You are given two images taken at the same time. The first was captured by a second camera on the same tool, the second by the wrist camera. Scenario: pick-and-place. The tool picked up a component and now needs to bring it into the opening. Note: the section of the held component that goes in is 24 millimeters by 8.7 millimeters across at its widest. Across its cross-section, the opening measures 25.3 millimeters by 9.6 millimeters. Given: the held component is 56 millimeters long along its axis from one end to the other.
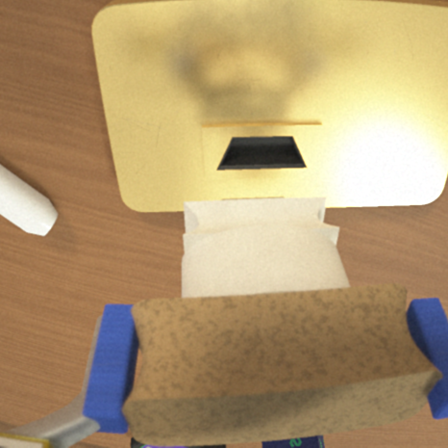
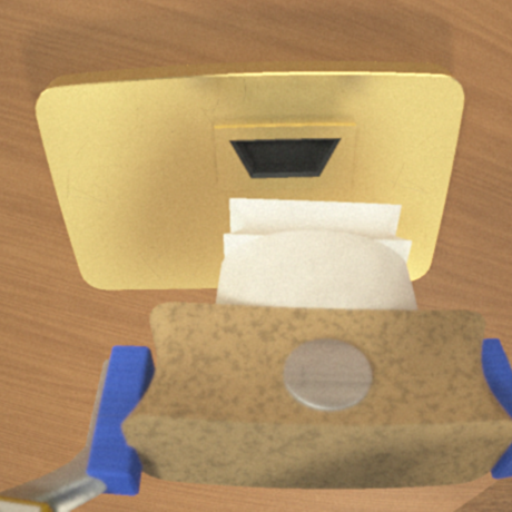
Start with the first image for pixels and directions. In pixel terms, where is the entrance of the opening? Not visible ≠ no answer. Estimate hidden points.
(262, 153)
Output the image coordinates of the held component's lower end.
(252, 210)
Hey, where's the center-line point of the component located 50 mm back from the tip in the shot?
(283, 387)
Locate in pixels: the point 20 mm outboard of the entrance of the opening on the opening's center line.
(267, 192)
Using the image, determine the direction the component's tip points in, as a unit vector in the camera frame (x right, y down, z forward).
[-0.08, -0.61, 0.79]
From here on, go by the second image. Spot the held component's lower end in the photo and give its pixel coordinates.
(312, 217)
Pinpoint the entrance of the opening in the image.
(285, 158)
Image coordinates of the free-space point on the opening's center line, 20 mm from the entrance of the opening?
(290, 203)
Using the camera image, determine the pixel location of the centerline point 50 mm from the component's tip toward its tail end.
(321, 424)
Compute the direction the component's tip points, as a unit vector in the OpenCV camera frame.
[0.04, -0.61, 0.79]
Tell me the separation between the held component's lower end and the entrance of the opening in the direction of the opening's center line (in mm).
26.6 mm
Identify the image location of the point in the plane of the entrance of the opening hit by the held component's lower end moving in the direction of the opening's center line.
(302, 155)
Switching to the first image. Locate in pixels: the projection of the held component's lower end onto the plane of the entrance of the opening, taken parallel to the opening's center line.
(247, 155)
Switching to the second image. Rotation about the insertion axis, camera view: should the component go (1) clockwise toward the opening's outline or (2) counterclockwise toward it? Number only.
2
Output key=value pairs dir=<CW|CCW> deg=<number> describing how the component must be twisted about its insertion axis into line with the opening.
dir=CCW deg=2
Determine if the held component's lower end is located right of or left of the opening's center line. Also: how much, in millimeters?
Right, 4.4 mm
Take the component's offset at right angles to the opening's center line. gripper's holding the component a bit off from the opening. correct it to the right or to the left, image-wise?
to the left
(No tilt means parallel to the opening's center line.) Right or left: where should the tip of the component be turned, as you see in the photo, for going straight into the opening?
left
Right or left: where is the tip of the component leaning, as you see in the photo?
right
